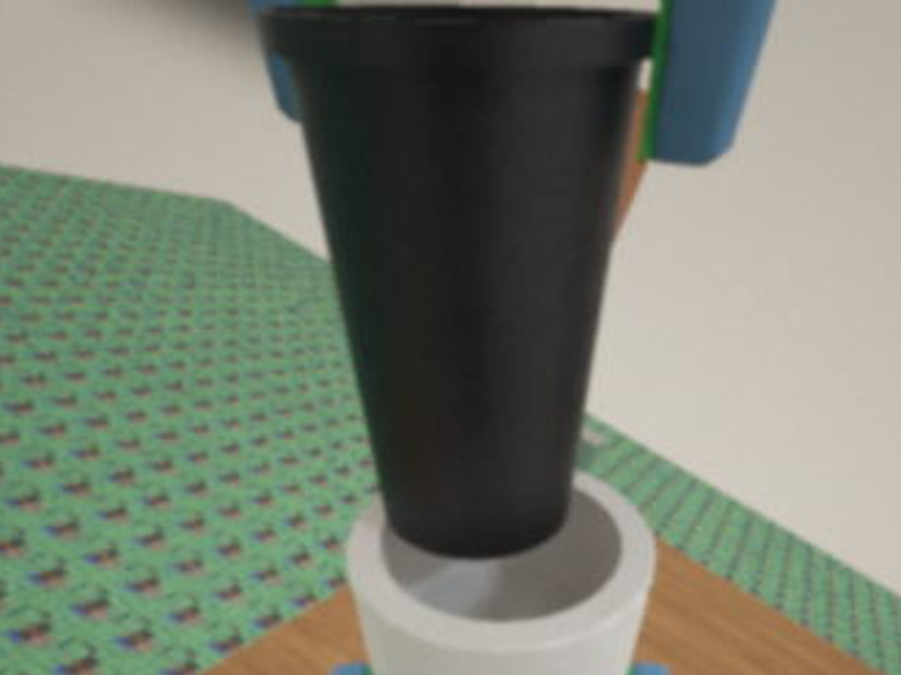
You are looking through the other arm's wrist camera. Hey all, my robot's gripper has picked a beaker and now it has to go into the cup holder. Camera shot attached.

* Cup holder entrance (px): [500, 536]
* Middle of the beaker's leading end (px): [476, 501]
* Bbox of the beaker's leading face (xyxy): [384, 453, 568, 560]
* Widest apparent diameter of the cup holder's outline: 243 px
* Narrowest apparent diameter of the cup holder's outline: 151 px
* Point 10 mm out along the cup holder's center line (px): [501, 462]
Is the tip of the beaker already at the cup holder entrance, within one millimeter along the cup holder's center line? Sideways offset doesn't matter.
Yes
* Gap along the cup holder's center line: 0.3 mm
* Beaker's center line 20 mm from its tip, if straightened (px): [472, 336]
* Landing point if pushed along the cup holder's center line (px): [476, 503]
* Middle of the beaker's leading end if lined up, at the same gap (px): [500, 534]
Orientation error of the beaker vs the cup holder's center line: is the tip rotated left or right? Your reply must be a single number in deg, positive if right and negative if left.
0
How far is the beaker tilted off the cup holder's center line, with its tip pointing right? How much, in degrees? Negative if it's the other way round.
0
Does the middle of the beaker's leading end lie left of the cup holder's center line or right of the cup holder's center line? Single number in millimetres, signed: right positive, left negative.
-3.0
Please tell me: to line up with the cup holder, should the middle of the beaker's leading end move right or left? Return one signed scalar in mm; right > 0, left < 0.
+3.0
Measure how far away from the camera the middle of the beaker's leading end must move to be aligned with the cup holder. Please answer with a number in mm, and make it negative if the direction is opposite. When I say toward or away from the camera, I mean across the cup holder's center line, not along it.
-7.0
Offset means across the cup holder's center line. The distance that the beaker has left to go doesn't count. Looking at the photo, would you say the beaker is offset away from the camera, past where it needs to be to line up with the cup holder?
Yes
